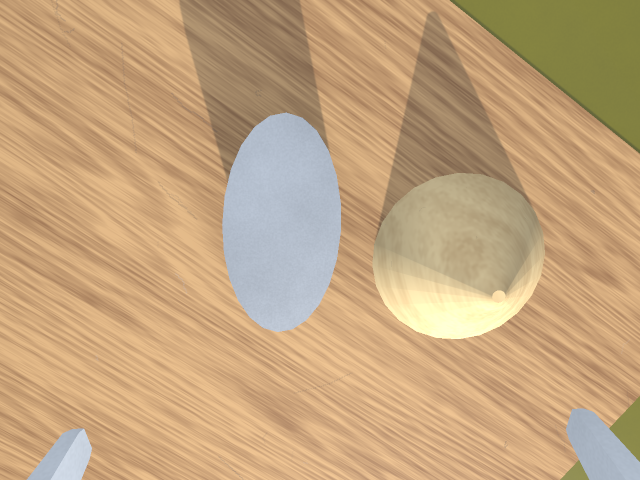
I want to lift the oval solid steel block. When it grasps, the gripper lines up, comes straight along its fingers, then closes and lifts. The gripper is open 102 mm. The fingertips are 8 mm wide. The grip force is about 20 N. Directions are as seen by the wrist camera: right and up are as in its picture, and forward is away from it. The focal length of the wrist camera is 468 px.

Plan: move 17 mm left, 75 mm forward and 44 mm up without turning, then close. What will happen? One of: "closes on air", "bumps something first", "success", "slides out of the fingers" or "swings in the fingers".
success

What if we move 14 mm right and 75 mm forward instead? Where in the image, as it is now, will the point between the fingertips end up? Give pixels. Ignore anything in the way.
(361, 347)

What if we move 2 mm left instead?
(318, 428)
